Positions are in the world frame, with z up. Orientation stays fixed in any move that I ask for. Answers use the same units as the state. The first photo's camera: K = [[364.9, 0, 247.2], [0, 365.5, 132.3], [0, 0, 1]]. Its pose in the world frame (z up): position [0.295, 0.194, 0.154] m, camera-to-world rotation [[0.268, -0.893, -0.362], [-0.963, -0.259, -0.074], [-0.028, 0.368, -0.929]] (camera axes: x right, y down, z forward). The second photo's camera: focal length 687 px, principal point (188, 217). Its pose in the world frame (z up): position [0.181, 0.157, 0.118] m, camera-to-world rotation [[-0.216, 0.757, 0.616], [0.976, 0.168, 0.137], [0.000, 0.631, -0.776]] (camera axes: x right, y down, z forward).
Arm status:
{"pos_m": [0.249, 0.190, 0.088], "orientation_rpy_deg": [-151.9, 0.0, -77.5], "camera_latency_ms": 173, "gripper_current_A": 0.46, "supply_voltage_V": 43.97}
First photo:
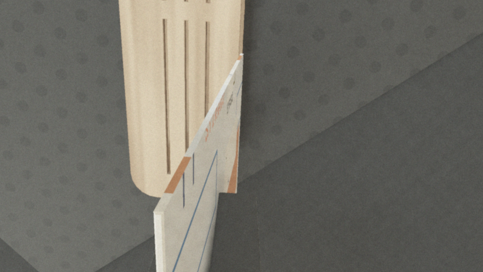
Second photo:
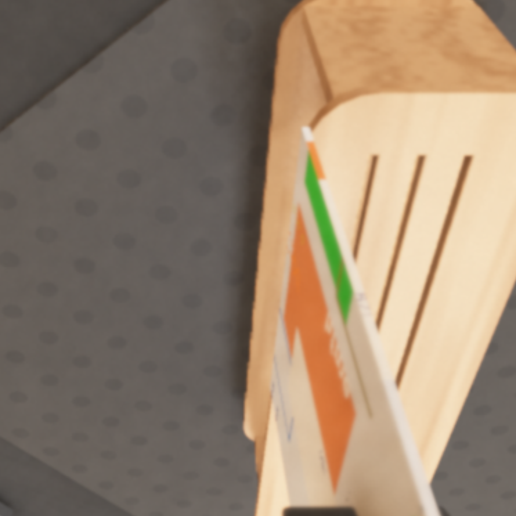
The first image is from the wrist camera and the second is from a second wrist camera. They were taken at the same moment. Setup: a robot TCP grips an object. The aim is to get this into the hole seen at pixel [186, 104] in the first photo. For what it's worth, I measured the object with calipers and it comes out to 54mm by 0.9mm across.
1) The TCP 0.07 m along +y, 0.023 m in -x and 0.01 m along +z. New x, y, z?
[0.226, 0.260, 0.098]
